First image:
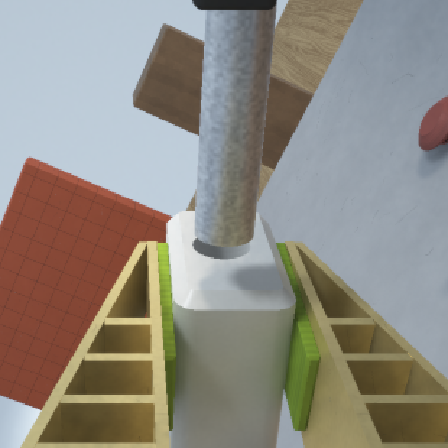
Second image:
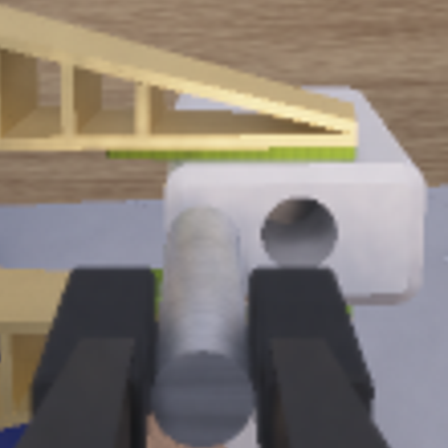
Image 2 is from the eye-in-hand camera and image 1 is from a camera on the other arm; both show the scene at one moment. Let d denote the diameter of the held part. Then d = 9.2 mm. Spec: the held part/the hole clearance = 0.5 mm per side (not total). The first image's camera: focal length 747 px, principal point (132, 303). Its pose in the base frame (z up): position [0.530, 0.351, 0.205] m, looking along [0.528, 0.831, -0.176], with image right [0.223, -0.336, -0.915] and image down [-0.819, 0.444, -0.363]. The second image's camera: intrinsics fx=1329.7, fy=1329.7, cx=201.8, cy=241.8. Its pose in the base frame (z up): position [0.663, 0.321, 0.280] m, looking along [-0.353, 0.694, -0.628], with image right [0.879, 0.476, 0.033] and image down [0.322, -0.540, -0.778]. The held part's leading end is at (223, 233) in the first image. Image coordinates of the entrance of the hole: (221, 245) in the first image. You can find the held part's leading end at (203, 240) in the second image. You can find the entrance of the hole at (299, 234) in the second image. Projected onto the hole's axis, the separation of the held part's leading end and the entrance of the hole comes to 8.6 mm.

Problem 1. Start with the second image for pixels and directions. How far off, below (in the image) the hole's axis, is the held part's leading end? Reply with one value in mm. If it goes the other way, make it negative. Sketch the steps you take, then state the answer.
Tip at (203, 240), hole at (299, 234)
Gap along the axis ≈ 8.6 mm
Pushed straight in, it lands at (203, 223)
Its miss has a component of 10.1 px up in the image
Scale that way ≈ 7.29 px/mm
Offset = 10.1 / 7.29 = 1.4 mm
Answer: -1.4
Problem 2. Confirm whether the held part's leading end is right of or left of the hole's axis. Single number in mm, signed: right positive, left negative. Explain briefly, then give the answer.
Tip at (203, 240), hole at (299, 234)
Gap along the axis ≈ 8.6 mm
Pushed straight in, it lands at (203, 223)
Its miss has a component of 96.4 px left
Scale that way ≈ 7.53 px/mm
Offset = 96.4 / 7.53 = 12.8 mm
Answer: -12.8
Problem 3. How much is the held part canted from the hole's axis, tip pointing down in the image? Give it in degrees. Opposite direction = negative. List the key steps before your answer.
Tip at (203, 240)
50 mm back along its center line: (202, 388)
If it were straight, that would be at (202, 386)
The difference has a component of 2.9 px down in the image
At about 10.39 px/mm, that's 2.9 / 10.39 = 0.3 mm
Its back end leans asin(0.3 / 50) = 0° that way
Answer: 0
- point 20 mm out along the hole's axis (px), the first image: (229, 135)
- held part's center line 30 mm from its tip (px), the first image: (239, 31)
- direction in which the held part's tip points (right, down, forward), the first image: [-0.01, 0.85, 0.52]
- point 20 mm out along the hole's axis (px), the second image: (311, 277)
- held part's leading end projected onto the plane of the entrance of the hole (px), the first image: (220, 281)
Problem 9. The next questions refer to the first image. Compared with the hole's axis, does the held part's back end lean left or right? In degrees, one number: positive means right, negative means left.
0
